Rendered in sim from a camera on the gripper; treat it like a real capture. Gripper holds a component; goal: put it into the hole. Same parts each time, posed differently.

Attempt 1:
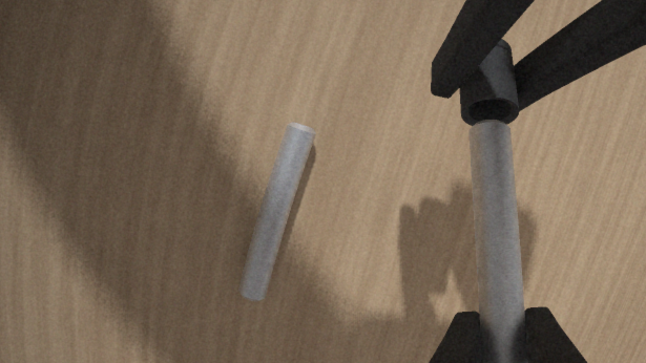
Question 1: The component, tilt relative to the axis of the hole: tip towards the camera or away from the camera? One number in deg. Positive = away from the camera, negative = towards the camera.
-6.0
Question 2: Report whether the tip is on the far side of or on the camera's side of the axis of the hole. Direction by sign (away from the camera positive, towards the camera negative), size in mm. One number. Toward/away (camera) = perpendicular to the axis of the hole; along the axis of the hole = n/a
-4.5
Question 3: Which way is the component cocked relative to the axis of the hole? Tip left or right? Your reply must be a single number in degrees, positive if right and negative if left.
0.3
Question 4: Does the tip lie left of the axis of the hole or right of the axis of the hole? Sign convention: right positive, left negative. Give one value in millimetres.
-0.7

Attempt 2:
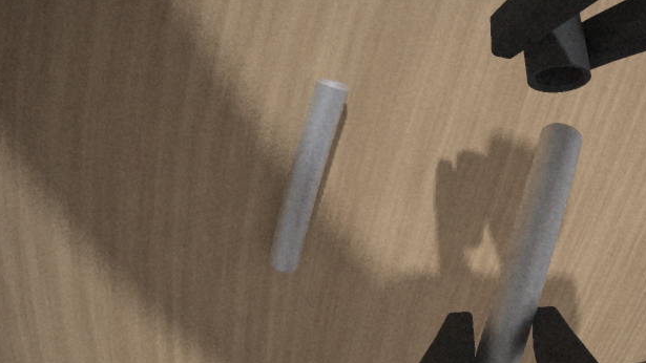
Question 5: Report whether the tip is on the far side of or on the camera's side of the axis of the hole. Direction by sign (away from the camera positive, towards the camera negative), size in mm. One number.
10.6
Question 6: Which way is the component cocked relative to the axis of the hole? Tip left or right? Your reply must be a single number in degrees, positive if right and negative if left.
20.1
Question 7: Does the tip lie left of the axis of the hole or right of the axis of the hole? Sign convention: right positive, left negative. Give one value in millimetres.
-0.9

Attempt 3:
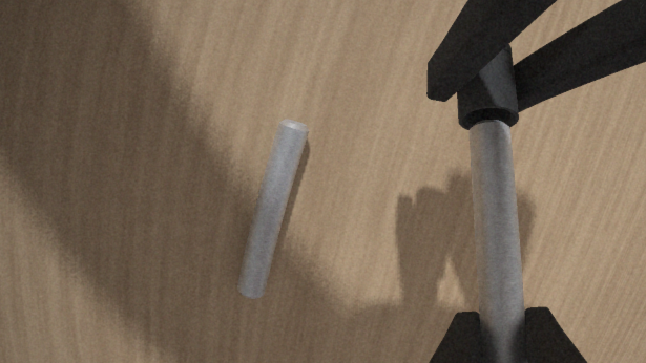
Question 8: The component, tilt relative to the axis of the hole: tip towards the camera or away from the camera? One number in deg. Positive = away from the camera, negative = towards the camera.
0.0
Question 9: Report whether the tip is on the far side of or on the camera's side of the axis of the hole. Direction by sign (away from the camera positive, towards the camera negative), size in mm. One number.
0.0
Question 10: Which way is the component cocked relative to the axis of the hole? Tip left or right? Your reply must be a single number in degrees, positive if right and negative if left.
0.0
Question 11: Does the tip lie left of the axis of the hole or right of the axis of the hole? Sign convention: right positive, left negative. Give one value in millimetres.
0.0

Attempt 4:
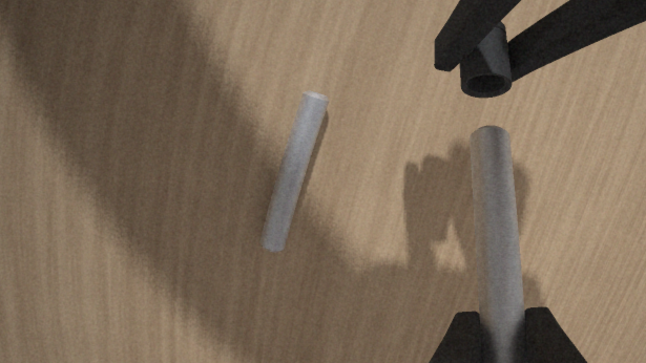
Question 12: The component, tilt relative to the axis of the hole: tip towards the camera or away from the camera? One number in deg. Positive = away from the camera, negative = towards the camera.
5.5
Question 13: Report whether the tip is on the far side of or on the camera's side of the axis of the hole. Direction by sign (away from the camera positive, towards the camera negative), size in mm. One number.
-17.3
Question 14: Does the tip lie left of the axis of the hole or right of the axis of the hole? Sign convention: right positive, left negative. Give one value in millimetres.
-0.4

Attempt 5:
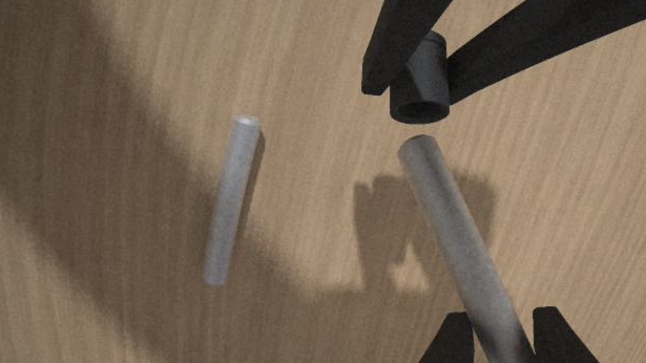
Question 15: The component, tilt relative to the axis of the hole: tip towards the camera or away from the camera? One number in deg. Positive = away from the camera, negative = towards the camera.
5.0
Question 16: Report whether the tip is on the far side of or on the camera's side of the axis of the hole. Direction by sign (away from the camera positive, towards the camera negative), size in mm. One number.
-0.7
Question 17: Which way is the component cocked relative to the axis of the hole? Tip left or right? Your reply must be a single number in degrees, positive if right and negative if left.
-20.4
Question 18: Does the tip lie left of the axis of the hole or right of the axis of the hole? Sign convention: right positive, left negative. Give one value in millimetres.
-2.3

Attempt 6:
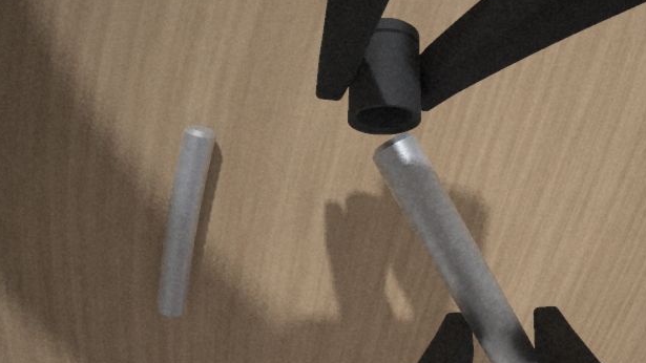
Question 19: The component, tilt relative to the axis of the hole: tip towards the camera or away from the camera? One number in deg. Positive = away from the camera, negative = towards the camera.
-14.5
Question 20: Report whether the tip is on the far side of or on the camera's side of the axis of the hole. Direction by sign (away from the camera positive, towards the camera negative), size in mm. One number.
5.9
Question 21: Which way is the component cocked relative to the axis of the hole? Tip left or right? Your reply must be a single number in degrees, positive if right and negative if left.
-28.6
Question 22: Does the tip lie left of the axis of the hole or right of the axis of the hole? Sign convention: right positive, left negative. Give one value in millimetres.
1.8

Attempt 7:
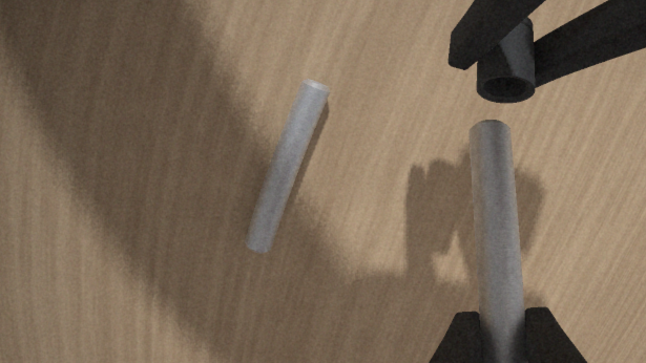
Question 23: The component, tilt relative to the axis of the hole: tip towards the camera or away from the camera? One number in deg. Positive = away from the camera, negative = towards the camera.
0.3
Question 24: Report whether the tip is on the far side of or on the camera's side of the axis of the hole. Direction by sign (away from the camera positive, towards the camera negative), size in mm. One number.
-0.8
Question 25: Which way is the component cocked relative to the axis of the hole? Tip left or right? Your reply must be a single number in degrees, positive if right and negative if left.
-4.9
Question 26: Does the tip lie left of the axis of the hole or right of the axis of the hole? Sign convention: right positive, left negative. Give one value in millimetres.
-6.1

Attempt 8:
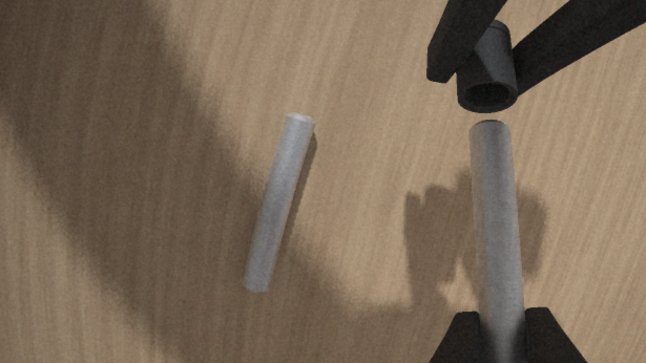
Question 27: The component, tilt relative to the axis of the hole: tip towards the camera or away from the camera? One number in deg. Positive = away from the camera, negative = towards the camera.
-4.4
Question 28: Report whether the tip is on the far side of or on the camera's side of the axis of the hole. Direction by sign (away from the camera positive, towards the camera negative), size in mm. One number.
3.5
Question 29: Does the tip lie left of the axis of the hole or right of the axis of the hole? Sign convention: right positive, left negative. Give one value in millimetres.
-0.3
